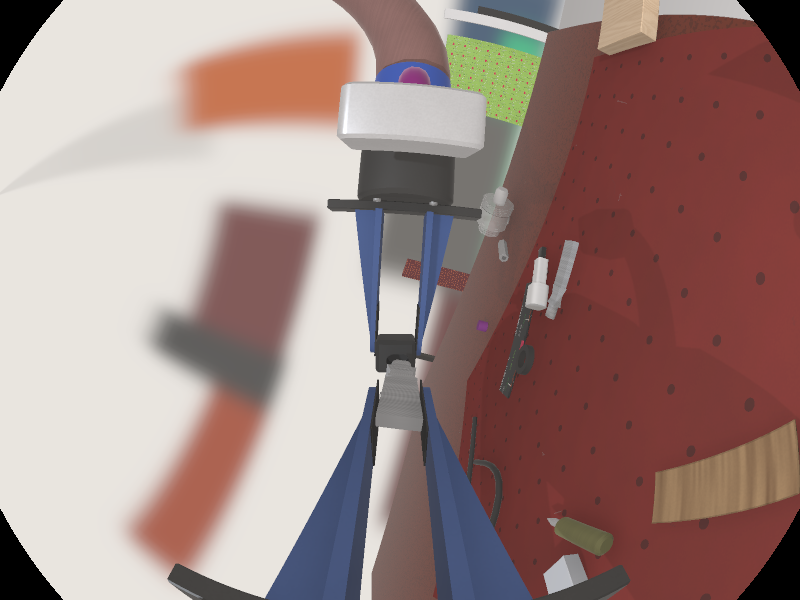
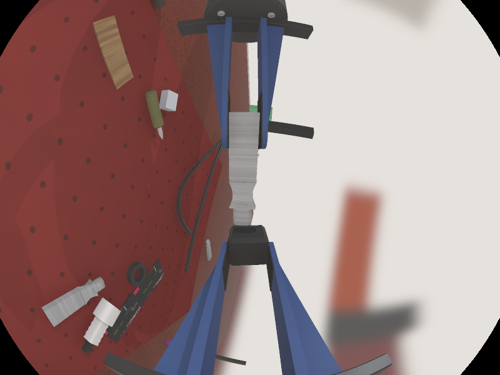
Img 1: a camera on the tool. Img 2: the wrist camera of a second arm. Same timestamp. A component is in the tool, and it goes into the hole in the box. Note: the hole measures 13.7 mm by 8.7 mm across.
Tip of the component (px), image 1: (401,365)
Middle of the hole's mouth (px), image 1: (397,361)
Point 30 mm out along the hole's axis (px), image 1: (397,379)
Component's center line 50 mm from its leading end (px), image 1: (399,401)
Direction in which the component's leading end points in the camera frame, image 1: [0.02, -0.09, 1.00]
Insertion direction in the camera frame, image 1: [0.00, -0.09, 1.00]
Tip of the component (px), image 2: (242,222)
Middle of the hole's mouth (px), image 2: (245,229)
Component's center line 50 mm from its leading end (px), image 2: (243,145)
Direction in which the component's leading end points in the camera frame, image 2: [-0.03, 0.96, 0.28]
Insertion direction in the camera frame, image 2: [-0.01, 0.96, 0.27]
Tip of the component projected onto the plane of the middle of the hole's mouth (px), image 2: (242,228)
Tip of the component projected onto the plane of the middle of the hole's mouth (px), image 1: (401,363)
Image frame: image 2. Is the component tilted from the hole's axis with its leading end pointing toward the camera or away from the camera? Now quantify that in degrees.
0°
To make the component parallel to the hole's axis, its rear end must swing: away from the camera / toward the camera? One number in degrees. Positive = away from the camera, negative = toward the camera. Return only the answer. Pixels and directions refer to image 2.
0
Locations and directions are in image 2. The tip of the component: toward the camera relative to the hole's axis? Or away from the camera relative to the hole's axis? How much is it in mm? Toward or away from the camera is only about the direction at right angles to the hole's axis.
Away, 1.0 mm
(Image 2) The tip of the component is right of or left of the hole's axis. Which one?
Left
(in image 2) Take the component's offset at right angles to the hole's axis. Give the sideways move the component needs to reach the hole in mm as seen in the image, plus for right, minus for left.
+2.3 mm
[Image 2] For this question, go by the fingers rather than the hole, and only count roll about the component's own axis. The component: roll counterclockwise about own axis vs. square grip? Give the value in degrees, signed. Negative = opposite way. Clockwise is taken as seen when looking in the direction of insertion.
-7
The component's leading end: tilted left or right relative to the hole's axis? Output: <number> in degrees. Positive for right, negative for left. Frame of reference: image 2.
-1
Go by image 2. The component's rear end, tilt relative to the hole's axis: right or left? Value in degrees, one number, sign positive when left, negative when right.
-1
